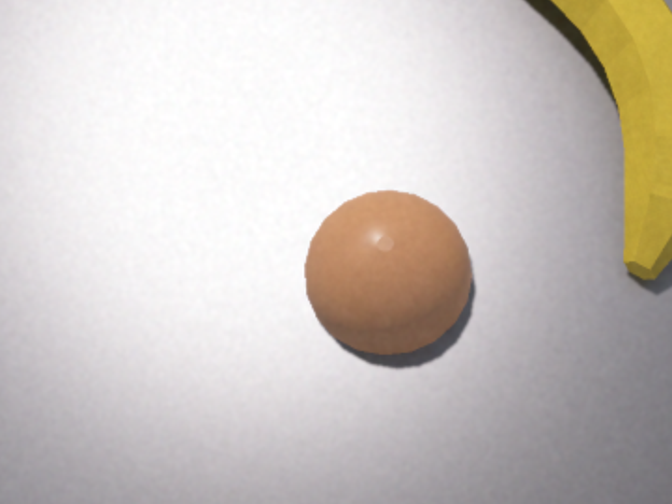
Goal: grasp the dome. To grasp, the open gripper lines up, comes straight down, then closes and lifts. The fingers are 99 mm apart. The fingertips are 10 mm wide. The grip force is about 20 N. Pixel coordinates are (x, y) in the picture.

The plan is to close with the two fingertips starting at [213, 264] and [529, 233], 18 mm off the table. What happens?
It slips out of the fingers as they lift.
